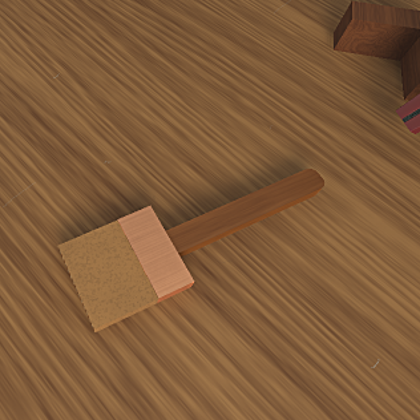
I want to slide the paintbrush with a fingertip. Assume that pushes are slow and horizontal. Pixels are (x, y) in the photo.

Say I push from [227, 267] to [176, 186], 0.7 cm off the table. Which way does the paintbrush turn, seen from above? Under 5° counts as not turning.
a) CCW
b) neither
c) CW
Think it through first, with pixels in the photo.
In the photo, it goes mostly up.
The center of mass is at [170, 245].
The push's line passes right of the center of mass.
Pushing up, right of the center of mass, turns it counterclockwise.
Answer: a
